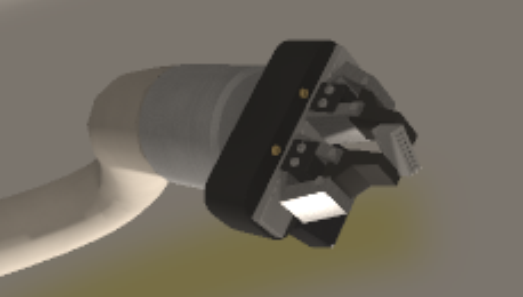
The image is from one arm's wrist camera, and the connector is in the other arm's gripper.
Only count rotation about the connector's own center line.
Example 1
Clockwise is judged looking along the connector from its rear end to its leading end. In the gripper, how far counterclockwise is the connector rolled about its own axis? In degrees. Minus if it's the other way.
29

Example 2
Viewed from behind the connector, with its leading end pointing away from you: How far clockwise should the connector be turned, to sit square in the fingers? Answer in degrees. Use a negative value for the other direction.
29
